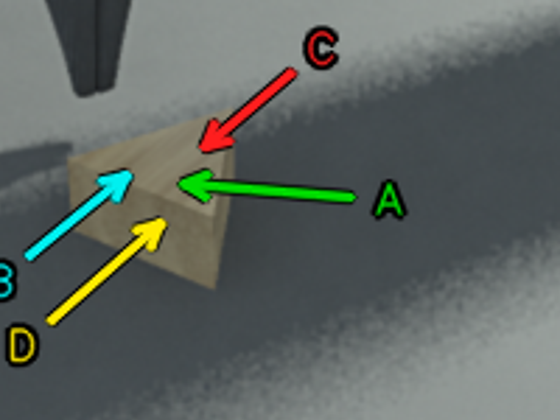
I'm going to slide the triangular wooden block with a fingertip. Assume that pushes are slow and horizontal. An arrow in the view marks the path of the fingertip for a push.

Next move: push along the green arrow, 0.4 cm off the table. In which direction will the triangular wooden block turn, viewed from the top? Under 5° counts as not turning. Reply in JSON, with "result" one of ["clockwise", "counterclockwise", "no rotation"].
{"result": "counterclockwise"}

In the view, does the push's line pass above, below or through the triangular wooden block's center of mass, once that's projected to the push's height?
Above it

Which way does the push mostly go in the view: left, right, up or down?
left

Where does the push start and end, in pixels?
From (351, 197) to (184, 183)
